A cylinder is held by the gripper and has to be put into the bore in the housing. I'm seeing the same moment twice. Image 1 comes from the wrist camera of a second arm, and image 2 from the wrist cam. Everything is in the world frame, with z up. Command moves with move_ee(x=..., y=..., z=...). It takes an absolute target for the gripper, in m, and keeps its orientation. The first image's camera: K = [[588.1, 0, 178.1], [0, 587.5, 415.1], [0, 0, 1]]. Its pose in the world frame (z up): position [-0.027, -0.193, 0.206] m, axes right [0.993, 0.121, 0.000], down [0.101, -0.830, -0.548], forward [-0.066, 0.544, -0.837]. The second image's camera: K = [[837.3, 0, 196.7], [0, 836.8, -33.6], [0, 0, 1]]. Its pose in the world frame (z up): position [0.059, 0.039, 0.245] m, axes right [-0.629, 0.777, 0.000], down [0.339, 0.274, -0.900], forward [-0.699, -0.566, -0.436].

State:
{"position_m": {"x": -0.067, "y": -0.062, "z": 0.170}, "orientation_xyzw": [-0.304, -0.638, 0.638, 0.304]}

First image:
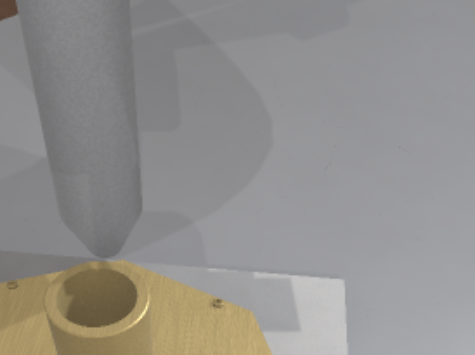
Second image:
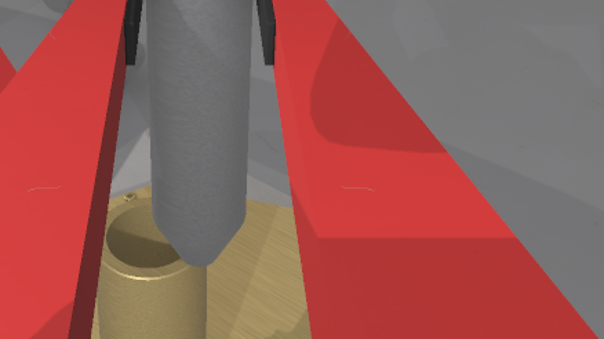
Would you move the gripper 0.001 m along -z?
move_ee(x=-0.067, y=-0.062, z=0.169)
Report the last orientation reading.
[-0.304, -0.638, 0.638, 0.304]
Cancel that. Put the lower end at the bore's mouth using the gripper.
move_ee(x=-0.067, y=-0.079, z=0.166)
